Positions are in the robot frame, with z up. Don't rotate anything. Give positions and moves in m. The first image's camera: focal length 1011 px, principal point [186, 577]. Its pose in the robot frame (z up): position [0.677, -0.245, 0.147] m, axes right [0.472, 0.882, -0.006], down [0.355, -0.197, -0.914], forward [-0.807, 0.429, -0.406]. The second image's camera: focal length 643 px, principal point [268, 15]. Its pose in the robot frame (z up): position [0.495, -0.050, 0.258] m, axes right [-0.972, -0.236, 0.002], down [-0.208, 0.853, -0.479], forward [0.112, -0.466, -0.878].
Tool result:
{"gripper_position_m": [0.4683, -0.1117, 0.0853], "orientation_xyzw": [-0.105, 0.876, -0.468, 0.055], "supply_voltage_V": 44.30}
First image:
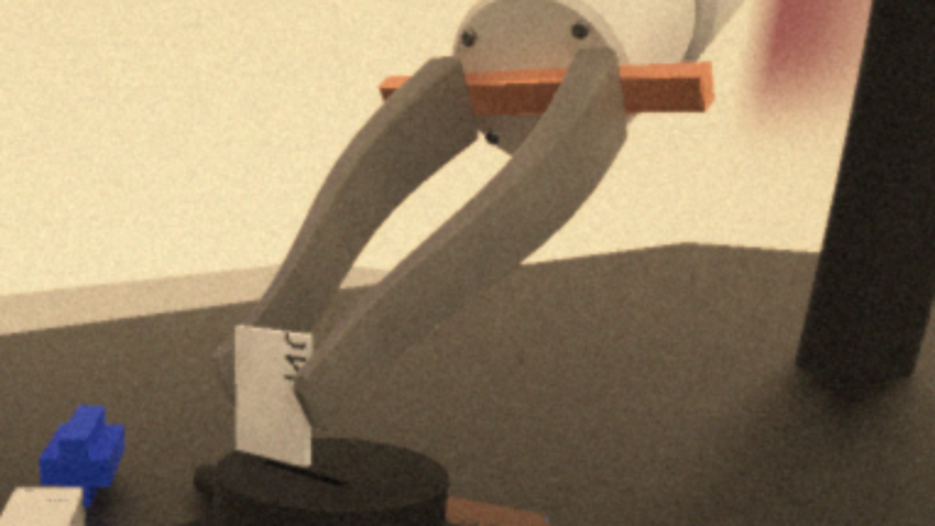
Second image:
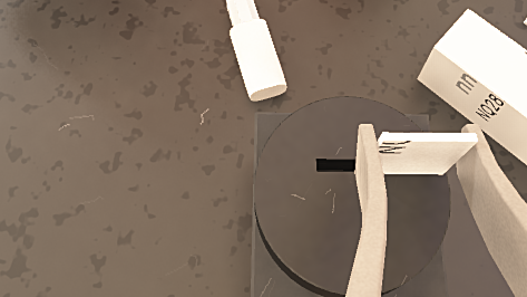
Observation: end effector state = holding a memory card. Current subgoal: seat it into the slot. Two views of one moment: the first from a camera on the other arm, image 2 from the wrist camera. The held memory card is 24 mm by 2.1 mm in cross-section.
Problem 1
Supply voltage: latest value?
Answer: 44.30 V
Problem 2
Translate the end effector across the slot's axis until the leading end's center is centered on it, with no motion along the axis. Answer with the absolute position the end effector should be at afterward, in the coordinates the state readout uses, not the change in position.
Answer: [0.4808, -0.1104, 0.0853]
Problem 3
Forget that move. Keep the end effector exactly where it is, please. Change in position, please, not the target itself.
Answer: [0.0000, 0.0000, 0.0000]
